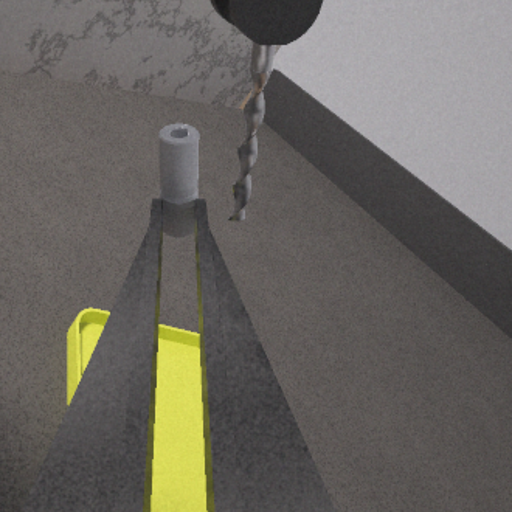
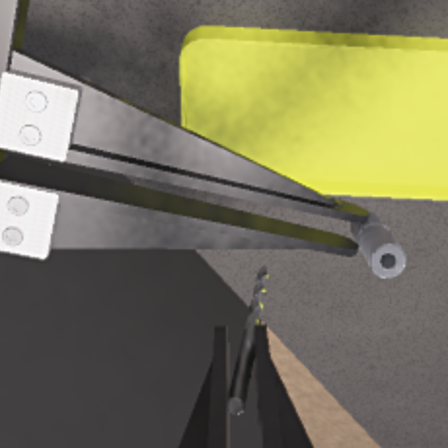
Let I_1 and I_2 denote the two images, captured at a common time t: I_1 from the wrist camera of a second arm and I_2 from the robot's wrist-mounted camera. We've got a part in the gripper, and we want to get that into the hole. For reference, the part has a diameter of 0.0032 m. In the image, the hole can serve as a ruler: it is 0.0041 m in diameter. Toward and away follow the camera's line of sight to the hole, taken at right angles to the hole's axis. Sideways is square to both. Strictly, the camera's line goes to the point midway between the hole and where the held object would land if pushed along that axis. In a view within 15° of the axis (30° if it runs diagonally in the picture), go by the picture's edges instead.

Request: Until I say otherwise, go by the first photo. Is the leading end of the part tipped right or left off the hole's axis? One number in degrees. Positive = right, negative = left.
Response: -3

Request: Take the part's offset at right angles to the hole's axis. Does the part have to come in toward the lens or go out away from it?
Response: out

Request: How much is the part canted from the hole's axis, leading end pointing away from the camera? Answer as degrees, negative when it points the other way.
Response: 8

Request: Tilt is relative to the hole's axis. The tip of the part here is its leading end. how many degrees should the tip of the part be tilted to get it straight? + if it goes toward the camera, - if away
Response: +8°

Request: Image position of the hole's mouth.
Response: [178, 132]

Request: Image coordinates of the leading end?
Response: [236, 217]

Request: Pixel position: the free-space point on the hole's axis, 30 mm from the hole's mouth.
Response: [178, 3]

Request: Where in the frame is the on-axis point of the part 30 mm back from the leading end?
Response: [260, 69]

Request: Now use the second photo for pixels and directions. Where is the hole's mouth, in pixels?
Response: [388, 261]

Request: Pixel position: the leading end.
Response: [264, 271]

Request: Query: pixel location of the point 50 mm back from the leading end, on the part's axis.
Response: [238, 390]

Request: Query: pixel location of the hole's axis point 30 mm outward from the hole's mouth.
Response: [425, 319]

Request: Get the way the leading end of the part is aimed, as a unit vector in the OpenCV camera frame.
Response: [0.12, -0.30, 0.95]

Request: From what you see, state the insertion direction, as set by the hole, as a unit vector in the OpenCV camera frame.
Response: [-0.02, -0.29, 0.96]

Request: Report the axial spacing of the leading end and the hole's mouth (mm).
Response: 0.3 mm

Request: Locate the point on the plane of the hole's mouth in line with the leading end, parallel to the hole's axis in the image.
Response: [264, 270]

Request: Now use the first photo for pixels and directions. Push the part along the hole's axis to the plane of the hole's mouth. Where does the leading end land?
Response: [236, 219]
